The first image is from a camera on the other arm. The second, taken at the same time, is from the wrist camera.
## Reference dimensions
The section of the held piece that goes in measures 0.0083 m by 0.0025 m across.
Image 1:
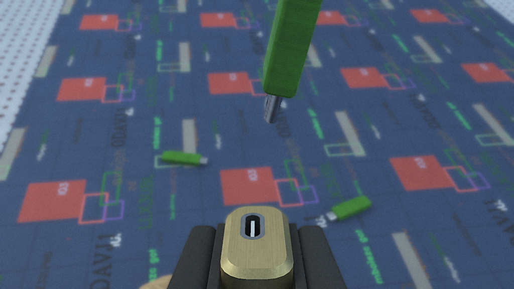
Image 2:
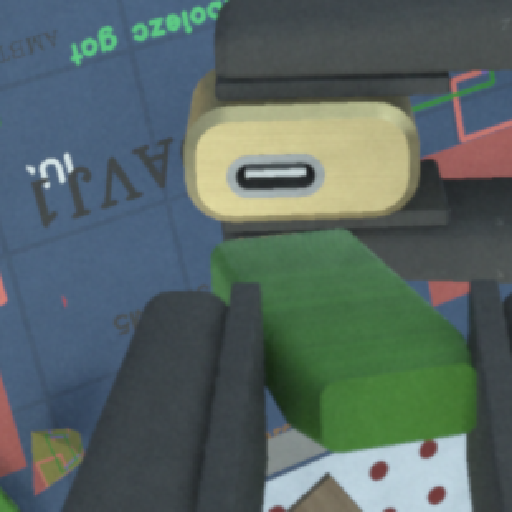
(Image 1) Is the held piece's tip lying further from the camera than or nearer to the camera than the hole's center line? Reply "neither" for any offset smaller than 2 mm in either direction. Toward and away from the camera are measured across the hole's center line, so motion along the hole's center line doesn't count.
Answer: neither

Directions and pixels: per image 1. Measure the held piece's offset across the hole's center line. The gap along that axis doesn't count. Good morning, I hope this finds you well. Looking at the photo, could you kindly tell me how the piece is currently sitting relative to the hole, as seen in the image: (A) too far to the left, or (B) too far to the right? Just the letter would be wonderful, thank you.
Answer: B

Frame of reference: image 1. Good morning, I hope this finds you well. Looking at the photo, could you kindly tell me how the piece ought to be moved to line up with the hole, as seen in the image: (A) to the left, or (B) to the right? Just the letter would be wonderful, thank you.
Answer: A

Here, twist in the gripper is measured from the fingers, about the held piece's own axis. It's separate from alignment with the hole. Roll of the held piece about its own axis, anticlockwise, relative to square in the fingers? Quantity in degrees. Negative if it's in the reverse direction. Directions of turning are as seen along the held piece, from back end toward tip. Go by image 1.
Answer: +2

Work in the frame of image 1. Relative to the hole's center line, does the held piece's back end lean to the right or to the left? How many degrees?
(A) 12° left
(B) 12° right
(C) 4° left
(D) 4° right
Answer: B

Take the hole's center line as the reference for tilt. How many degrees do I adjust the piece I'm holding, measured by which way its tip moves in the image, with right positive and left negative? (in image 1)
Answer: 12°

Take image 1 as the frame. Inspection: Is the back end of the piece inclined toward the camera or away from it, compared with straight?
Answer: The back end is inclined 12° toward the camera.

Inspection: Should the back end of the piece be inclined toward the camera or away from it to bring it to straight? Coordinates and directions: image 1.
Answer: The back end should be inclined 12° away from the camera.
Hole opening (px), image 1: (252, 225)
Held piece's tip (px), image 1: (269, 113)
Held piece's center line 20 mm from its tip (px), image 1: (295, 14)
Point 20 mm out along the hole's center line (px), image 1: (252, 138)
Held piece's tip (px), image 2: (268, 248)
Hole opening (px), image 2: (275, 176)
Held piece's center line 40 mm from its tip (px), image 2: (383, 386)
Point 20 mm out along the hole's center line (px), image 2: (274, 256)
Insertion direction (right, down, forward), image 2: [-0.07, -0.31, 0.95]
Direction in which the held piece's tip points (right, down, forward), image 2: [-0.27, -0.09, 0.96]
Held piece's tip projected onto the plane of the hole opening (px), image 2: (270, 147)
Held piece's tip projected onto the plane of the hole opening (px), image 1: (268, 224)
